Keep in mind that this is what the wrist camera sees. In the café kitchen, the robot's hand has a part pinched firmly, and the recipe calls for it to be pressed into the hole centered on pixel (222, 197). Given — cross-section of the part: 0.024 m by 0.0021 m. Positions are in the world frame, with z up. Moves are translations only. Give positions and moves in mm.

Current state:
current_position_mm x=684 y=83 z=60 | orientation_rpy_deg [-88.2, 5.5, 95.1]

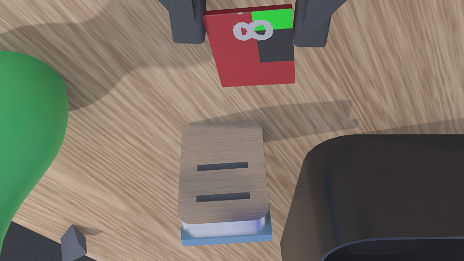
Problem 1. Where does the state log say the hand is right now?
x=684 y=83 z=60
